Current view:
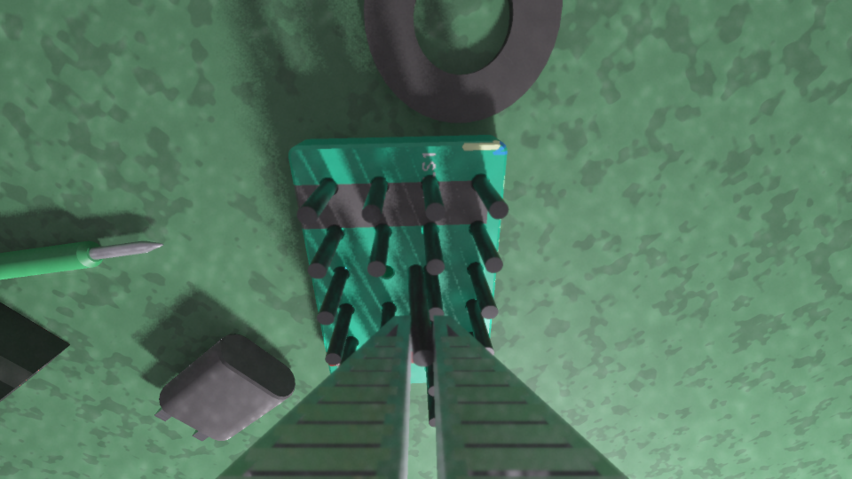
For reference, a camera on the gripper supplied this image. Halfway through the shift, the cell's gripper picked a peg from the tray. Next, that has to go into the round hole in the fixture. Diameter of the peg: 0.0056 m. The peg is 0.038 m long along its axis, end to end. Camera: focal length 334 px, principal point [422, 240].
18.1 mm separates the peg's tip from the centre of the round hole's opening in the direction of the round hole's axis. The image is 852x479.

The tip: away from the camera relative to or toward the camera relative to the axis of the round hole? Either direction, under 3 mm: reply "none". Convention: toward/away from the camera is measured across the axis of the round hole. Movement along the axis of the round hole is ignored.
toward

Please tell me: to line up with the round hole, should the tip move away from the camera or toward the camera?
away

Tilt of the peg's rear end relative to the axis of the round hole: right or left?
right

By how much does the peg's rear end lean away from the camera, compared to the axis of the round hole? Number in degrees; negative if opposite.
2

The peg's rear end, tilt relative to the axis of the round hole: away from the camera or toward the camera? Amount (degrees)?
2° away
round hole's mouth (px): [386, 272]
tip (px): [415, 271]
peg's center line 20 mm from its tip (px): [419, 309]
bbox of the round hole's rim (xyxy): [378, 265, 393, 278]
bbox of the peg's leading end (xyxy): [407, 264, 423, 277]
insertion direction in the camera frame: [-0.03, -0.44, 0.90]
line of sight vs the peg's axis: 34°
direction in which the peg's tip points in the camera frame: [-0.07, -0.47, 0.88]
